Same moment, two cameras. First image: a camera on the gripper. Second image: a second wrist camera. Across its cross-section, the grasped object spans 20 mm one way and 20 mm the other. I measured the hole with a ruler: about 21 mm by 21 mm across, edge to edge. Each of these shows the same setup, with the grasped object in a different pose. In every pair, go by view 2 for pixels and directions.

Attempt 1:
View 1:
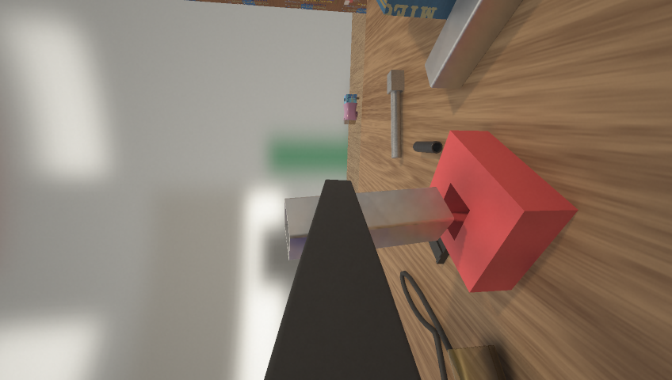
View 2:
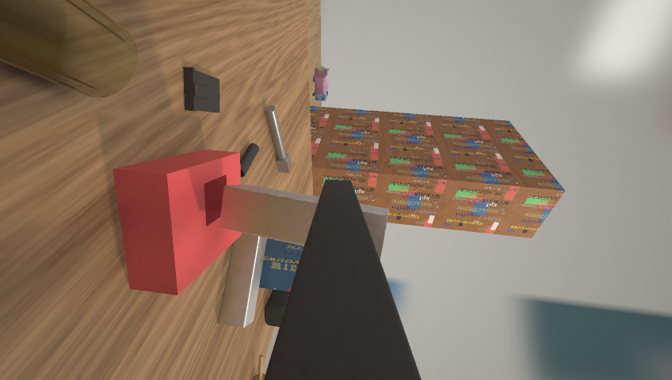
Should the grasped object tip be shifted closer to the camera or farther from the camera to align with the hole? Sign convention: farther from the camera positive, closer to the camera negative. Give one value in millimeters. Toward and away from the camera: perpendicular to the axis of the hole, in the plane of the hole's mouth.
2.1

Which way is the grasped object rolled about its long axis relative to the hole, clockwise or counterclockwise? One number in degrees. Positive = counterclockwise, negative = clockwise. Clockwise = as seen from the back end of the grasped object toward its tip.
-11

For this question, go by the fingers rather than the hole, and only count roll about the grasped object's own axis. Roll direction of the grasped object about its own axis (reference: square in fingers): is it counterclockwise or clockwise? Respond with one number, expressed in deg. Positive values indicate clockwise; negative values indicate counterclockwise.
23

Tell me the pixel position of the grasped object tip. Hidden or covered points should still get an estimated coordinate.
x=234, y=204

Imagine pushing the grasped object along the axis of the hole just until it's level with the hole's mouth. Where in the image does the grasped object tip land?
x=214, y=202

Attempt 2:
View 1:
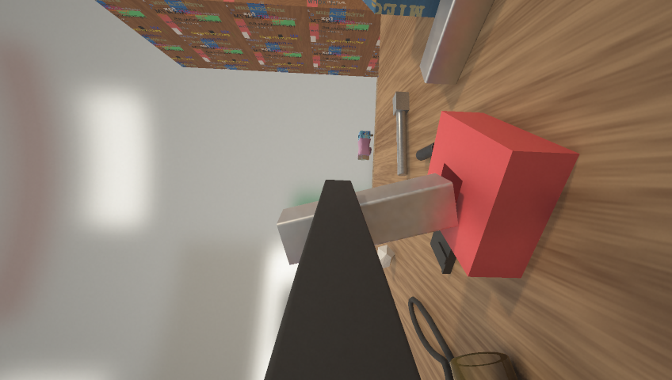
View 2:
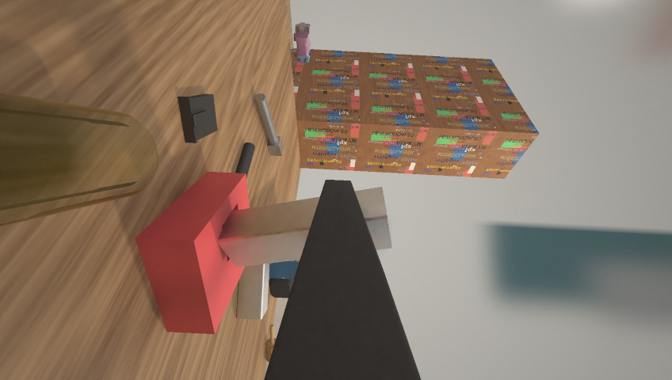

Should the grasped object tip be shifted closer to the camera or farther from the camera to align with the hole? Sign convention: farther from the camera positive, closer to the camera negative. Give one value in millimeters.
4.9

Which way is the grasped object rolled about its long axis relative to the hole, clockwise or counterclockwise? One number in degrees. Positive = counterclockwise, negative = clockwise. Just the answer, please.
12

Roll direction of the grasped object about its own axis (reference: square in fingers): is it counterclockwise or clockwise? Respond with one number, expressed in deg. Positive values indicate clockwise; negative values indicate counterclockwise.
-12

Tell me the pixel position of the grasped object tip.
x=234, y=238

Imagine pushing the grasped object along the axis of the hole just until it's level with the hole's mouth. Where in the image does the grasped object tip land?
x=228, y=238

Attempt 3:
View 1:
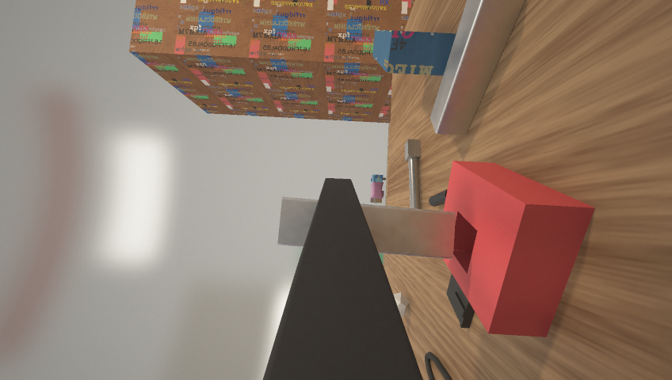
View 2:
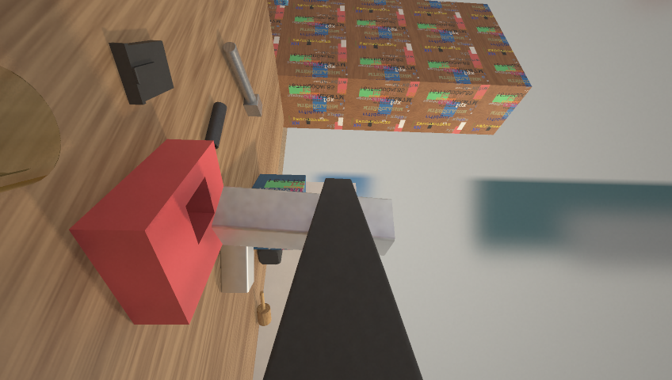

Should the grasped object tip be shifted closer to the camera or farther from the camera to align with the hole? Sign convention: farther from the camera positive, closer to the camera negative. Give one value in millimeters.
-2.1

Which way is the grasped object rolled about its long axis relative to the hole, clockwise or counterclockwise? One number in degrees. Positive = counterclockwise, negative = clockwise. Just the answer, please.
22

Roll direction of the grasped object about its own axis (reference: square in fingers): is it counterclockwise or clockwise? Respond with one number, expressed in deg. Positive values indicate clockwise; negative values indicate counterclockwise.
-30

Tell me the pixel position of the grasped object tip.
x=223, y=216

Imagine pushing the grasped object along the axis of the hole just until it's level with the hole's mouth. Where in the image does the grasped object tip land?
x=203, y=215

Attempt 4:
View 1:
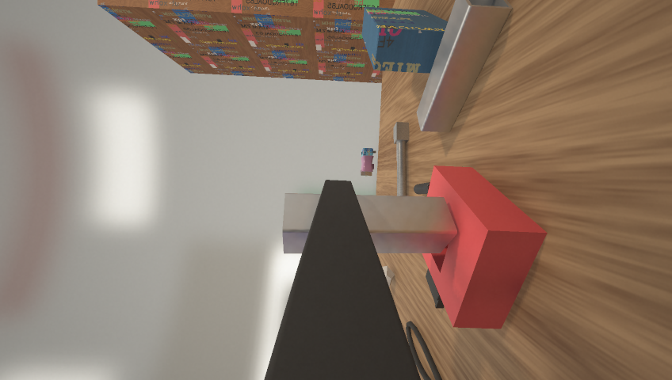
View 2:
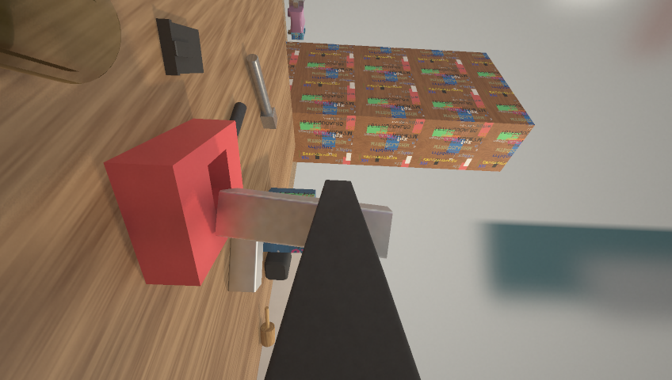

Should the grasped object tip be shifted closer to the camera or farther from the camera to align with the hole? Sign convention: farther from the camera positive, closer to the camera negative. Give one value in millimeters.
-2.6

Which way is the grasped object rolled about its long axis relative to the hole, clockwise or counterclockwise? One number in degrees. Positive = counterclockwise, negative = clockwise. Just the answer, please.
-23

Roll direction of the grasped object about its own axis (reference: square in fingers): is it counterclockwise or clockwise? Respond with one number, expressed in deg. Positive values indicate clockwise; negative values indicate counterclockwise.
23

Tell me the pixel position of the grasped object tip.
x=227, y=210

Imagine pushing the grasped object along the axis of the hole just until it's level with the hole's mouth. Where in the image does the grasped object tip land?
x=221, y=210

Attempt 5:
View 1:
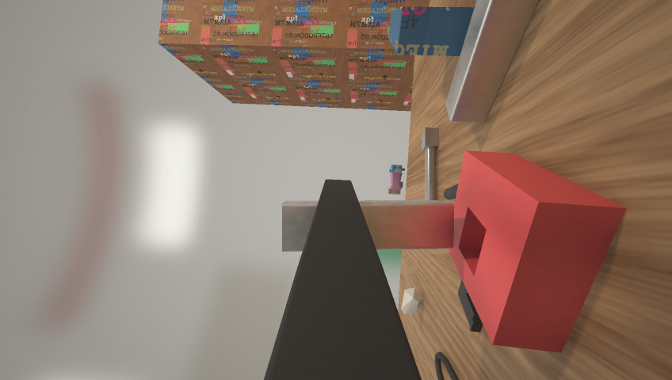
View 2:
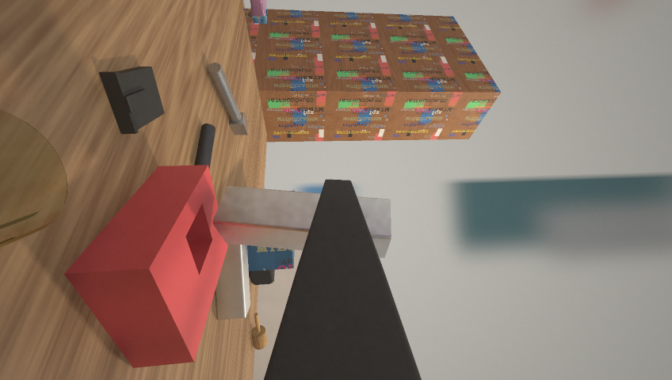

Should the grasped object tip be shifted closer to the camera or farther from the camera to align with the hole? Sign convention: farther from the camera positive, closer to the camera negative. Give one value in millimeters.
-11.0

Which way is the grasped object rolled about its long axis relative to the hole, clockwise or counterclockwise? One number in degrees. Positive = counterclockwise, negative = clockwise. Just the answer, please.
20

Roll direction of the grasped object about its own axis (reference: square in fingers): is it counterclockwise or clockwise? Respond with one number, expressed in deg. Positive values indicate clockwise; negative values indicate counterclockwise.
-26

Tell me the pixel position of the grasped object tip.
x=227, y=214

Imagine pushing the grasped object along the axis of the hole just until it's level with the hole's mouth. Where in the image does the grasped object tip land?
x=209, y=215

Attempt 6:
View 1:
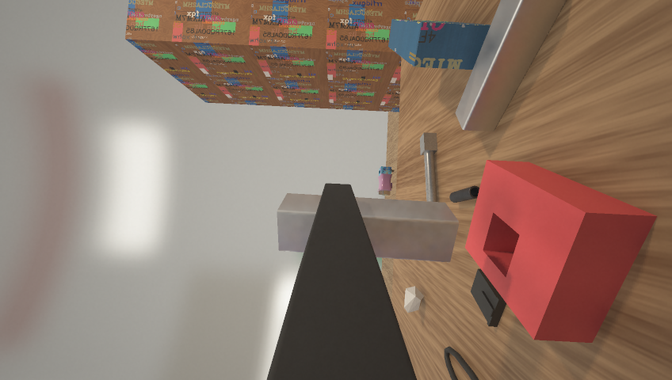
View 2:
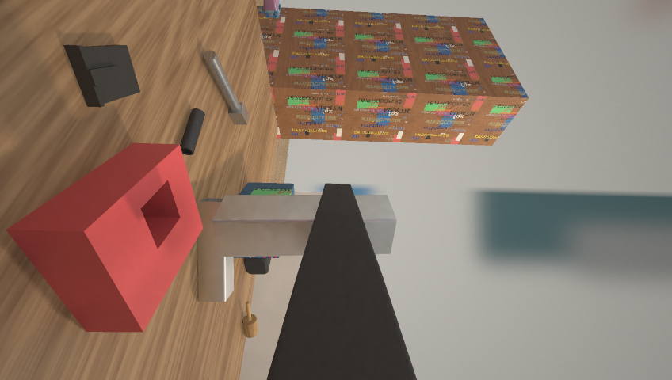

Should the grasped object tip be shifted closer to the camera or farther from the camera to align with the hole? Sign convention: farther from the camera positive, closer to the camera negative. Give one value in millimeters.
-2.9

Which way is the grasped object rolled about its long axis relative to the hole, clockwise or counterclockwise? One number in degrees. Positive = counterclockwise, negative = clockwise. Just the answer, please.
-1

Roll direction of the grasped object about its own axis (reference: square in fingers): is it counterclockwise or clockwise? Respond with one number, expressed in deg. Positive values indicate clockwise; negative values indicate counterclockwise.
-5

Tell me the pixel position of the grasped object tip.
x=223, y=225

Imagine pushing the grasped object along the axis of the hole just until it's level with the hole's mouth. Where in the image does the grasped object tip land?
x=165, y=223
